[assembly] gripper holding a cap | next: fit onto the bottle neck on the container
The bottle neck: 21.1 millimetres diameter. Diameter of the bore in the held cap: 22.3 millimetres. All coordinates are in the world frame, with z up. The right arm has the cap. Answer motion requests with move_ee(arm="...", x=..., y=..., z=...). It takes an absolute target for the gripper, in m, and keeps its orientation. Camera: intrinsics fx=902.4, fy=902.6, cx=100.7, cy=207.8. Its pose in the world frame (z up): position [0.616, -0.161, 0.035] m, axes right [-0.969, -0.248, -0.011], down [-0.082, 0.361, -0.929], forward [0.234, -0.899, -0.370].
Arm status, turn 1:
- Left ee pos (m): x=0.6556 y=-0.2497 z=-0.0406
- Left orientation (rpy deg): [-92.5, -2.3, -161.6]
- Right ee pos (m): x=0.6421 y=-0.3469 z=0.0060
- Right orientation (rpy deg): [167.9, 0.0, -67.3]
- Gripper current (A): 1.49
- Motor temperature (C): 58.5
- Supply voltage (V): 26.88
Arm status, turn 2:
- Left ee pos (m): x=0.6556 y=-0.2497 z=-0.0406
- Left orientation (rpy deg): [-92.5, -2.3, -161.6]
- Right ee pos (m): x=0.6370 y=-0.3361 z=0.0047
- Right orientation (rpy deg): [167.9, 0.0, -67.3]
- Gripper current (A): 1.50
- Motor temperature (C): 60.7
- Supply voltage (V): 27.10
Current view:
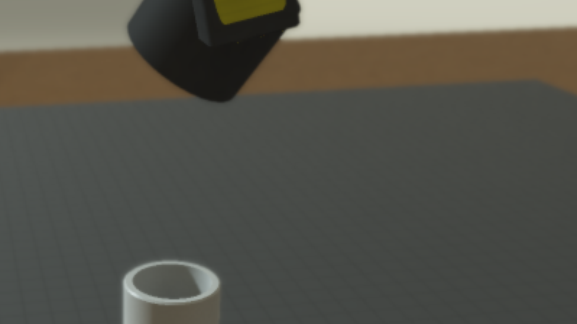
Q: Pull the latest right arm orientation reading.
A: [167.9, 0.0, -67.3]
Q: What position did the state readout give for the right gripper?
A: x=0.6370 y=-0.3361 z=0.0047
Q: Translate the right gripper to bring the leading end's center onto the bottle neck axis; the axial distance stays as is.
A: move_ee(arm="right", x=0.6377, y=-0.3348, z=0.0047)
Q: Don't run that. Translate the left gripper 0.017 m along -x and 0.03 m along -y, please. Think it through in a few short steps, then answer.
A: Now at x=0.6556 y=-0.2497 z=-0.0406
Move by x=-0.0170 y=-0.0300 z=0.0000
x: 0.6556 - 0.0170 = 0.6386
y: -0.2497 - 0.0300 = -0.2797
z: -0.0406 + 0.0000 = -0.0406
So: move_ee(arm="left", x=0.6386, y=-0.2797, z=-0.0406)
